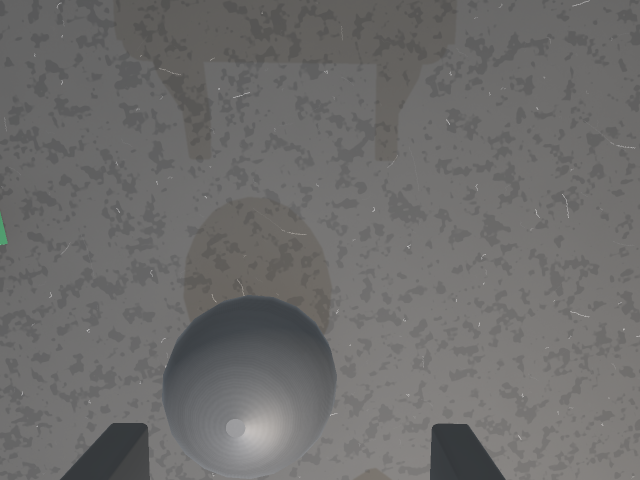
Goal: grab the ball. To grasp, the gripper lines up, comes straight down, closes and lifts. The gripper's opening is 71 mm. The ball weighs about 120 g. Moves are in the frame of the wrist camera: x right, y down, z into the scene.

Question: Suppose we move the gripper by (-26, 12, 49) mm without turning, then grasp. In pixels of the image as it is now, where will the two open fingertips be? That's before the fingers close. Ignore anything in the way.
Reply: (135, 418) and (325, 418)

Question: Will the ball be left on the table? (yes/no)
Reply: yes

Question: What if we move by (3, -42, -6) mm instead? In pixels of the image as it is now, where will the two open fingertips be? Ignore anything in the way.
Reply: (153, 294) and (450, 296)

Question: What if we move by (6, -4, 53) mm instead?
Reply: (223, 371) and (406, 371)

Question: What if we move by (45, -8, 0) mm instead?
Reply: (326, 426) and (605, 427)

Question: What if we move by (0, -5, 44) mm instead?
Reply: (201, 378) and (396, 378)

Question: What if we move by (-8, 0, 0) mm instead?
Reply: (119, 457) and (400, 457)

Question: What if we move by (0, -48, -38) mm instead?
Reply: (43, 283) and (497, 285)
